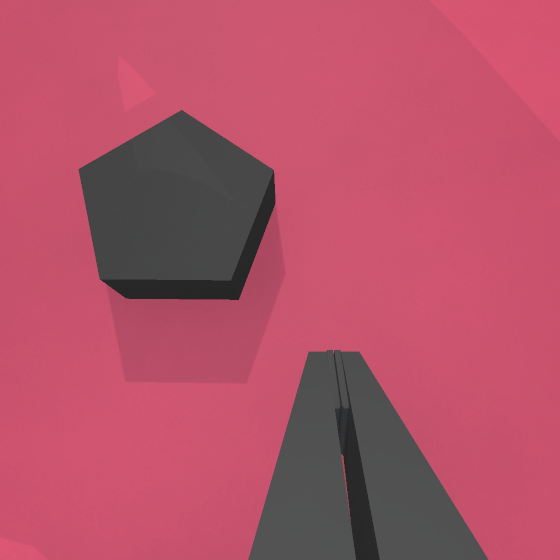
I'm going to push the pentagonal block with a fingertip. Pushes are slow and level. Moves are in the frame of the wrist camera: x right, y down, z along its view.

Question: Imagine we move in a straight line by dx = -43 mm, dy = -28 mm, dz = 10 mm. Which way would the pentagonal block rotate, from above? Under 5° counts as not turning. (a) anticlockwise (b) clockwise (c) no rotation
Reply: b

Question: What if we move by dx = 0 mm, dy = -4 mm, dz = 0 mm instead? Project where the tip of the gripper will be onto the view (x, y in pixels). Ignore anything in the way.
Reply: (331, 357)
